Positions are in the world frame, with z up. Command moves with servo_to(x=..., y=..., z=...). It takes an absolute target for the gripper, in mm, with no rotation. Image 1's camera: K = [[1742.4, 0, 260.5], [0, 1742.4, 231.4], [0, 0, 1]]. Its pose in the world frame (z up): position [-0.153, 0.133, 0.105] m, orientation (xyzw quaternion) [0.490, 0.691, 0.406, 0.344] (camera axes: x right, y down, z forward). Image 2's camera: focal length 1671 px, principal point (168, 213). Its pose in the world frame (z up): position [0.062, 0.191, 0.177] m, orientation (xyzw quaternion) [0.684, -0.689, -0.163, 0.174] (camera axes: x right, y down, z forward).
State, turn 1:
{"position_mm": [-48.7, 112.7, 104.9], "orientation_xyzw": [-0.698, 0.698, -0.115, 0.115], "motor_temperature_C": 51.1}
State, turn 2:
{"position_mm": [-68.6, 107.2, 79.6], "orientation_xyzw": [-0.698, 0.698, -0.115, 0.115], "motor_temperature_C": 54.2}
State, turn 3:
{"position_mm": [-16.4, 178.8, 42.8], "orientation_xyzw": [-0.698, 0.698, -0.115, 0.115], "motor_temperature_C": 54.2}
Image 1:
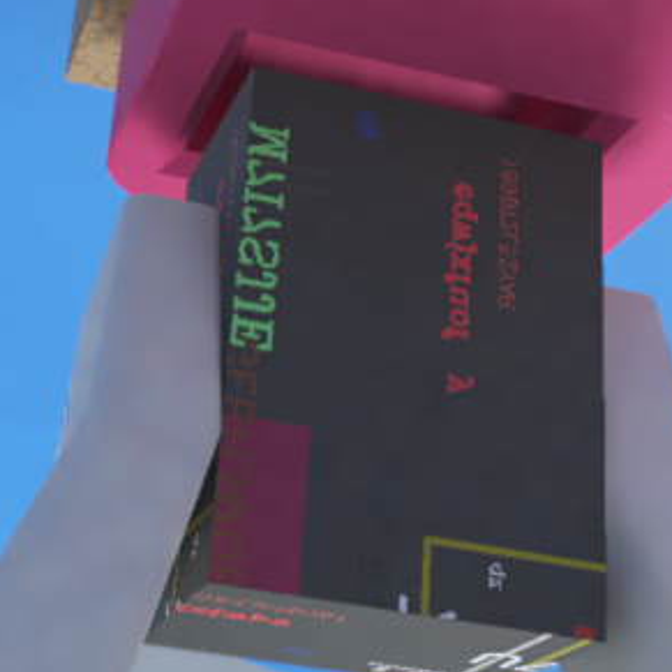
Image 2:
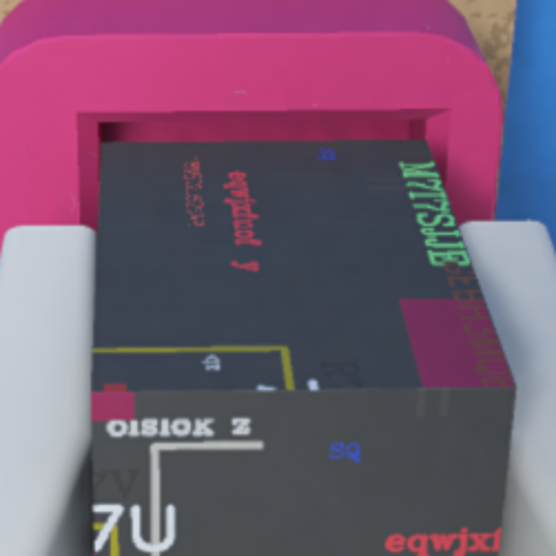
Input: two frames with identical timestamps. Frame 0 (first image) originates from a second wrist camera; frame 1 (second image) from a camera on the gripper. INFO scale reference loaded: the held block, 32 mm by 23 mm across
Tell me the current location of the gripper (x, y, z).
[-16.4, 178.8, 42.8]
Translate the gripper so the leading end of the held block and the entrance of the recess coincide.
servo_to(x=-16.3, y=178.7, z=41.3)
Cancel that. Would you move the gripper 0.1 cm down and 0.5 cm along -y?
servo_to(x=-16.4, y=173.8, z=41.8)
